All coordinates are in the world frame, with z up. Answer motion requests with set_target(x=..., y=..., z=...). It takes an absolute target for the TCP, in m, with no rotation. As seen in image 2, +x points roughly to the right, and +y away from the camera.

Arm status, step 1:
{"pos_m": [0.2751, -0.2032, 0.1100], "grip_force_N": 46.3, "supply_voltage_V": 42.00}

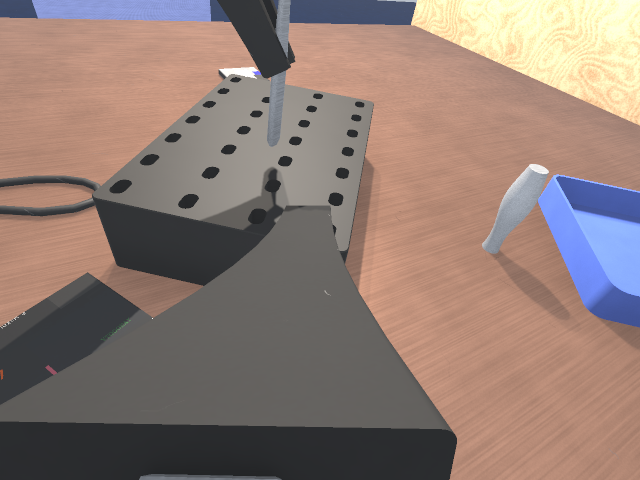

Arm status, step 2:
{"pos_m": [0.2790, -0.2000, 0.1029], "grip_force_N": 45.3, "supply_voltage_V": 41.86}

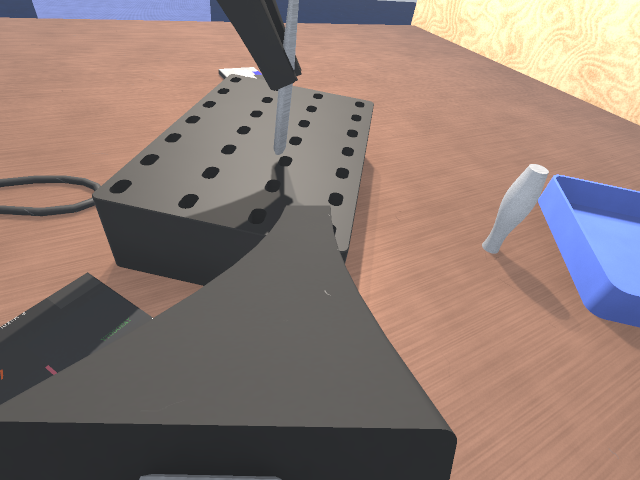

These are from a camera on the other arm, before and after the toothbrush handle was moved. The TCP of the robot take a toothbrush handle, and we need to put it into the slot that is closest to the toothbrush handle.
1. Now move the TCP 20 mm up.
set_target(x=0.2790, y=-0.2000, z=0.1229)
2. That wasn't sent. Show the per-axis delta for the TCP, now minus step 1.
[0.0039, 0.0032, -0.0071]
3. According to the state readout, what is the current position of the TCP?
[0.2790, -0.2000, 0.1029]
